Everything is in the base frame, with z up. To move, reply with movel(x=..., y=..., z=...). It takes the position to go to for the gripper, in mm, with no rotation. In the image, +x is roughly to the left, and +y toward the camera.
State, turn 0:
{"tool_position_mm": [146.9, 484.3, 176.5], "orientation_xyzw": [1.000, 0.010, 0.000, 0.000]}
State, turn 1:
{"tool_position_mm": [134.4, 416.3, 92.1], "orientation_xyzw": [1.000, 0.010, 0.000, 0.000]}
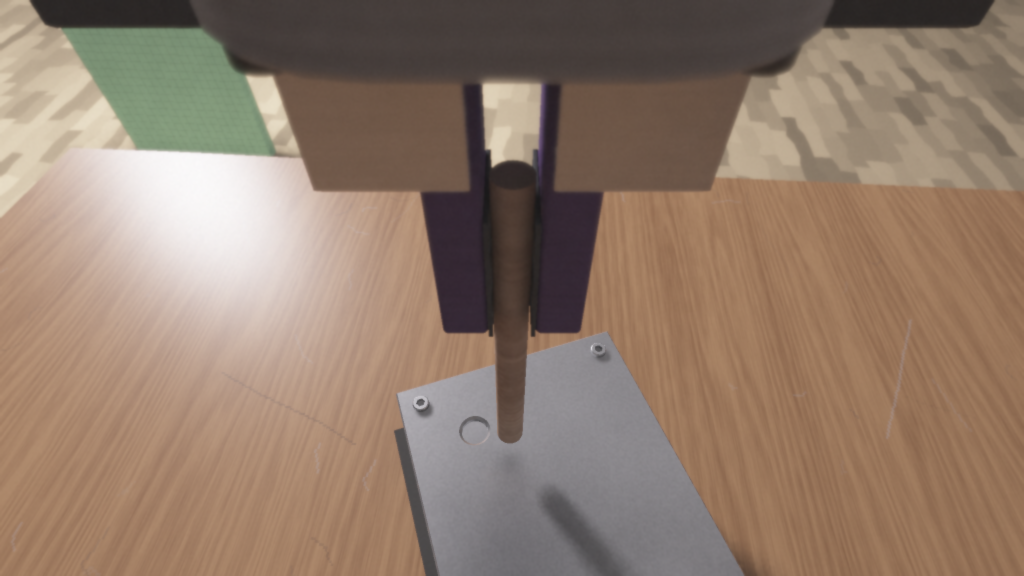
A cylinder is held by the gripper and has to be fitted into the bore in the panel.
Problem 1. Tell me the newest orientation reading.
[1.000, 0.010, 0.000, 0.000]

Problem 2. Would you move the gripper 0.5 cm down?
movel(x=134.4, y=416.3, z=87.1)
